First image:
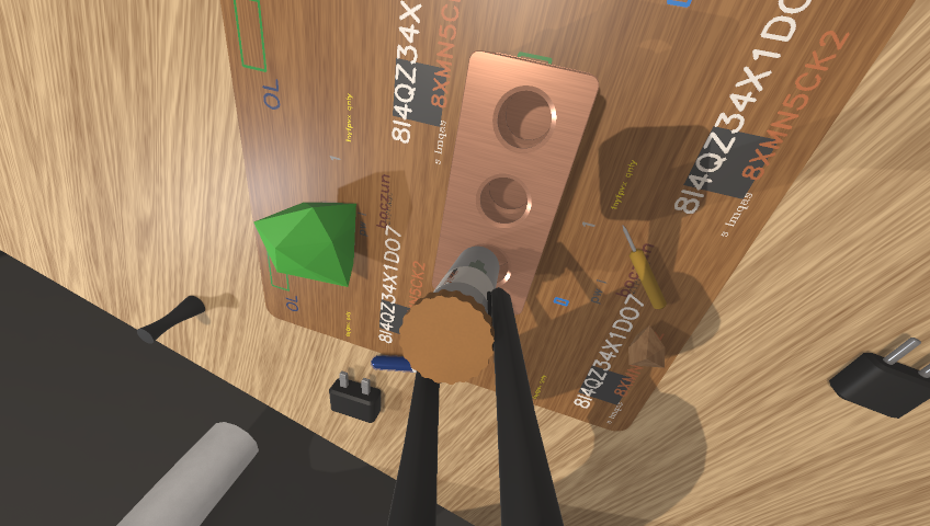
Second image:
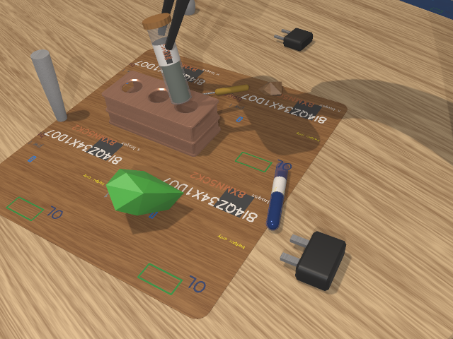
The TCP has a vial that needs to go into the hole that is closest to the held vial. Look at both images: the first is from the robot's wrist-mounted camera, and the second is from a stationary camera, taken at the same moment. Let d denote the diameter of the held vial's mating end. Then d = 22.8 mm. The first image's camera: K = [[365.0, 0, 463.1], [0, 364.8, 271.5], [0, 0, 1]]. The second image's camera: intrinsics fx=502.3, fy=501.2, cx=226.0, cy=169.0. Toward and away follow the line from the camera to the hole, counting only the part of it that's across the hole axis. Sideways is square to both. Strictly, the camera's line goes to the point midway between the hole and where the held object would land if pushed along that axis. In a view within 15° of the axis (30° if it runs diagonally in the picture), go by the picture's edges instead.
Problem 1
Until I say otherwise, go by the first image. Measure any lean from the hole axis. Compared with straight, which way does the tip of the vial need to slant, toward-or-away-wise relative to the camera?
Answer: Toward the camera
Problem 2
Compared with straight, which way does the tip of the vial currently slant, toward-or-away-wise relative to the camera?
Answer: Away from the camera
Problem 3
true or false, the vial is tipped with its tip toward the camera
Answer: false
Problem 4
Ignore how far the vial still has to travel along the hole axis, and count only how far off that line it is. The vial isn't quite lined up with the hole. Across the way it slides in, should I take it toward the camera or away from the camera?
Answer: away
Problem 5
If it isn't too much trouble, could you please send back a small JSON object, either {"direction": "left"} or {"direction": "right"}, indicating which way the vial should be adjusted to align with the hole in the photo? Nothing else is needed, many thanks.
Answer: {"direction": "right"}
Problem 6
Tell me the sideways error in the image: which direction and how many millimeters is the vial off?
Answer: Left, 4.1 mm
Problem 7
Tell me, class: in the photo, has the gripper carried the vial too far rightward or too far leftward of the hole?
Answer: It has carried it too far leftward.
